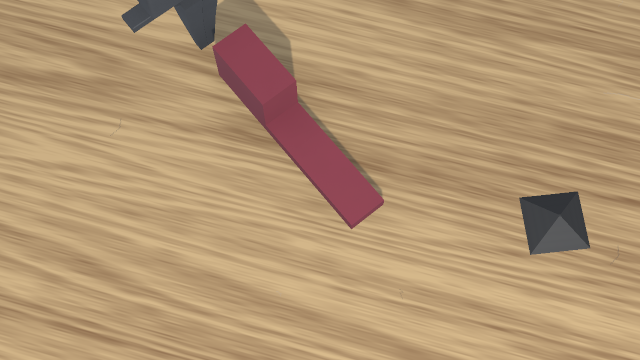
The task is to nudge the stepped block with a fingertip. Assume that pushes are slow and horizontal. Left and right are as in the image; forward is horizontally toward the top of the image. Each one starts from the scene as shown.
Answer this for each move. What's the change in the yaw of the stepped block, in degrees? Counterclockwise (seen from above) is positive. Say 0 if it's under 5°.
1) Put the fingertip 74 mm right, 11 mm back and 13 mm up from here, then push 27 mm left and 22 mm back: 11
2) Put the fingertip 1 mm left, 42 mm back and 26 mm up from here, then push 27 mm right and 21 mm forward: -14
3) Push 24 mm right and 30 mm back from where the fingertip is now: 0
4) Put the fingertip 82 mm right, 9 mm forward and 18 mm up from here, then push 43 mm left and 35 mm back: 12
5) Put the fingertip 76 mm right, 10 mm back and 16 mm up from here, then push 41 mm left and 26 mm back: 18
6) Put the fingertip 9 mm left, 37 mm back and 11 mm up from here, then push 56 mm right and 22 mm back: 0
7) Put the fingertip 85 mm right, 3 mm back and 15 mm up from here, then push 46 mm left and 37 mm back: 17
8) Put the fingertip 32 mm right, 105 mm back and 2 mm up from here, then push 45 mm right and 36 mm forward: 26
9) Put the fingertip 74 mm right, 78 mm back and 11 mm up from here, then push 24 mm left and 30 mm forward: 0
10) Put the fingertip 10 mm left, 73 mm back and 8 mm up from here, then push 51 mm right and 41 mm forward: -19
